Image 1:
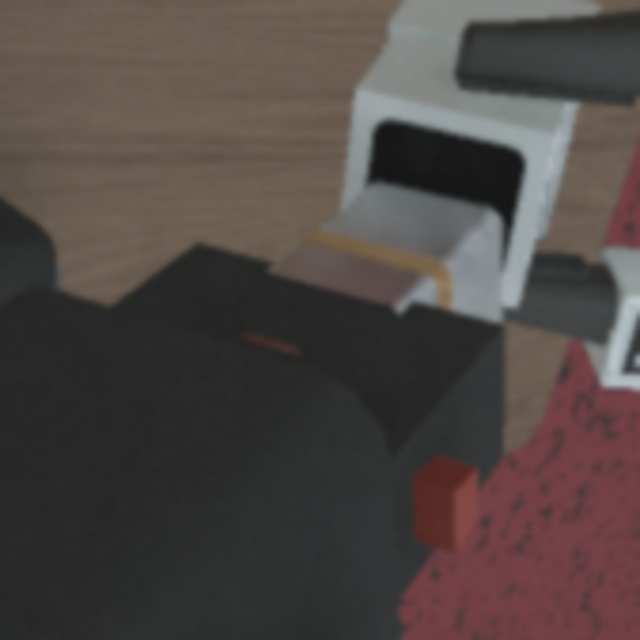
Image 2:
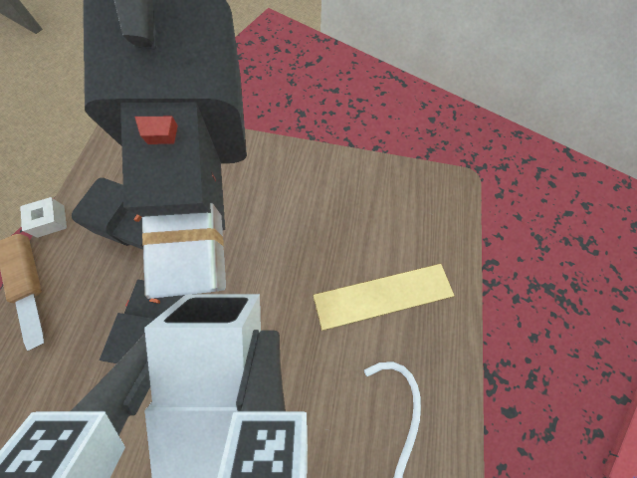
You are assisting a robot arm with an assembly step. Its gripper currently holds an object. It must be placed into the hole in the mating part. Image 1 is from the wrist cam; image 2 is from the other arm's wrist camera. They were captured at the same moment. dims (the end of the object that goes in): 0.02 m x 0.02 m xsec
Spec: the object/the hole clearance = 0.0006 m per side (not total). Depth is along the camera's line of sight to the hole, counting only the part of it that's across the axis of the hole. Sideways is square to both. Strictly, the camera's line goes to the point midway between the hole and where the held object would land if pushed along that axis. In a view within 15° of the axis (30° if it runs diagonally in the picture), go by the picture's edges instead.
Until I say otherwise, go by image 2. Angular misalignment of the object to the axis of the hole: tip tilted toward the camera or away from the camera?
Toward
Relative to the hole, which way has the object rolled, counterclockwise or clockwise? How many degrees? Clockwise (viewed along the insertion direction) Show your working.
Across its tip, its midline runs from (157, 297) to (221, 290)
Matched to the hole, that would run from (159, 296) to (220, 290)
So it's rolled about 10° counterclockwise
Final answer: Counterclockwise, 10°
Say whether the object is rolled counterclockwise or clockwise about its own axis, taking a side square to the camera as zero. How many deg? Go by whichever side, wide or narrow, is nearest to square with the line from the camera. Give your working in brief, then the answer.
Across its tip, its midline runs from (157, 297) to (221, 290)
Square to the camera, that would run from (155, 297) to (221, 290)
So it's rolled about 14° clockwise
Final answer: Clockwise, 14°
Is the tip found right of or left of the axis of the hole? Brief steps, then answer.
Tip at (189, 293), hole at (209, 308)
Gap along the axis ≈ 5.6 mm
Pushed straight in, it lands at (191, 310)
Its miss has a component of 18.9 px left
Scale that way ≈ 3.38 px/mm
Offset = 18.9 / 3.38 = 5.6 mm
Final answer: Left
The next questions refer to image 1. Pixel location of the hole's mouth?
(439, 203)
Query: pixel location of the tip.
(437, 258)
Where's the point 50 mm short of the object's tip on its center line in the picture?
(211, 481)
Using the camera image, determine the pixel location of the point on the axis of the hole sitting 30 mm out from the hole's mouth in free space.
(391, 312)
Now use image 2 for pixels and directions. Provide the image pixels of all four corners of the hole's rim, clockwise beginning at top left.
(160, 323), (190, 297), (250, 297), (234, 323)
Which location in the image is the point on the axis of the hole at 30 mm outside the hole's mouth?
(204, 215)
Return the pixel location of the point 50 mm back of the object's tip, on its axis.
(181, 141)
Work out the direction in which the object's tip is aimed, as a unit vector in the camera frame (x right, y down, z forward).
[0.10, 0.99, -0.11]
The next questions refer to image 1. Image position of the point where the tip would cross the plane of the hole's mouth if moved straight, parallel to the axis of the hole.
(445, 239)
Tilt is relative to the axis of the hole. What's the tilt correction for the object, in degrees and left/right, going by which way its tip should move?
15° left
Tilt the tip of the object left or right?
Left
